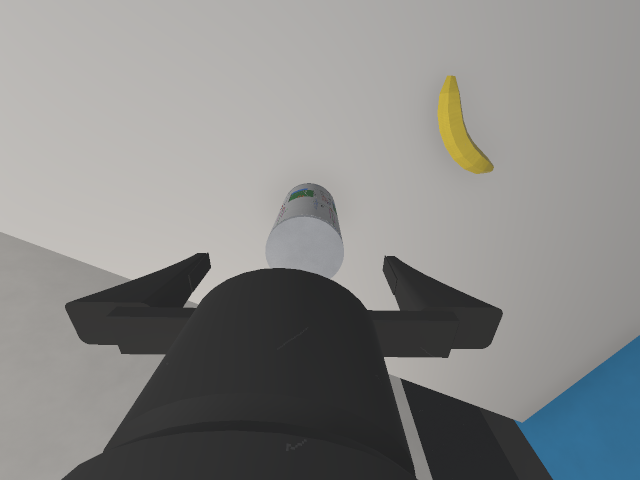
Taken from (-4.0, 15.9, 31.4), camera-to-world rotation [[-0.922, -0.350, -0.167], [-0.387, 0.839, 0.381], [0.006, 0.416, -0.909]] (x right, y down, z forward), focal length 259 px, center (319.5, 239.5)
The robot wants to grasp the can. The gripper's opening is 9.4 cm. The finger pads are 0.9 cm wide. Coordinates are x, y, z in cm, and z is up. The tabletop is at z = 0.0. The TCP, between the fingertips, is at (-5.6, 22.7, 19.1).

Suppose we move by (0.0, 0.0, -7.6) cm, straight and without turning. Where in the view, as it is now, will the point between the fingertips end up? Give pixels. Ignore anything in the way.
(304, 215)

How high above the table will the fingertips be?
11.5 cm

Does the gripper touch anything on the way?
No

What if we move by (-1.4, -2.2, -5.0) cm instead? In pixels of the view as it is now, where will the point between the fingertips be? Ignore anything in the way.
(332, 207)

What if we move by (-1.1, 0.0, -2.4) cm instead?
(316, 248)

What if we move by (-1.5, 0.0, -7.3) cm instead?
(321, 223)

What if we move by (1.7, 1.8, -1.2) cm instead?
(261, 265)

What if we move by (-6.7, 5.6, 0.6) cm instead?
(362, 370)

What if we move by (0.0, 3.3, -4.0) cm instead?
(285, 270)

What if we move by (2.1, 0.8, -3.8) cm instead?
(267, 233)

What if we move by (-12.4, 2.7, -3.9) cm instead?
(434, 316)
